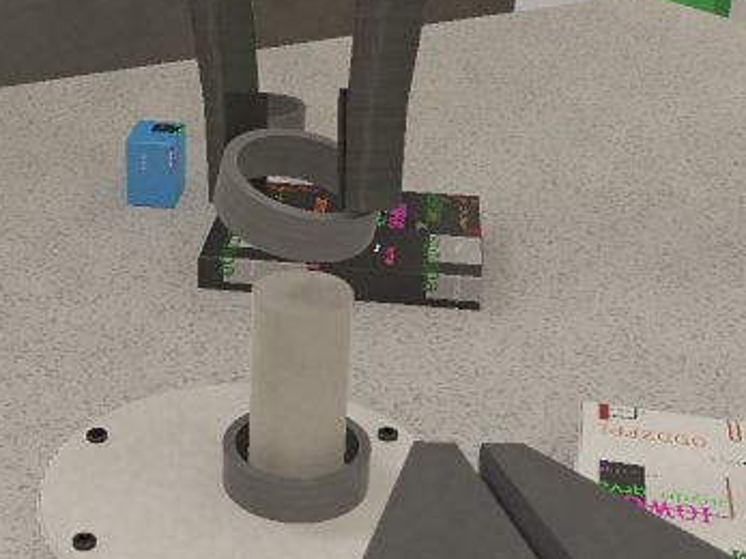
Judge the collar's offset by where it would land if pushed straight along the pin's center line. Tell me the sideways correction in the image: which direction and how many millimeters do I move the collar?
Right, 2.9 mm
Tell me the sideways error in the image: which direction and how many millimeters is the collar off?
Left, 2.9 mm
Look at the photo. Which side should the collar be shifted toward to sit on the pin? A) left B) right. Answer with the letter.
B
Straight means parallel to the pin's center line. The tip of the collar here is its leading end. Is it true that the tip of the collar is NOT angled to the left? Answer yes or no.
no
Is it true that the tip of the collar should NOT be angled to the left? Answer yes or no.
yes
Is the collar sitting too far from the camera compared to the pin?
No
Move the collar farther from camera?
Yes
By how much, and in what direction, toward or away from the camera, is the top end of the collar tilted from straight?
9.5° toward the camera
